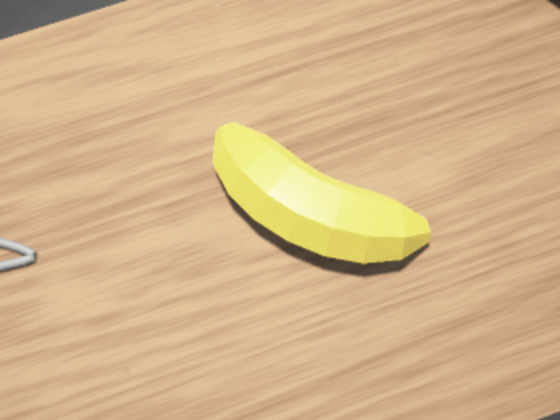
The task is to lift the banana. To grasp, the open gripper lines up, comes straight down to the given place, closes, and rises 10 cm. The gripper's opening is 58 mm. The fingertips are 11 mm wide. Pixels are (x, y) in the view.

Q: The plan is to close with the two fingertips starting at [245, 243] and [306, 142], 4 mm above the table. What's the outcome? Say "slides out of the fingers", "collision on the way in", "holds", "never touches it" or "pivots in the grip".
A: holds
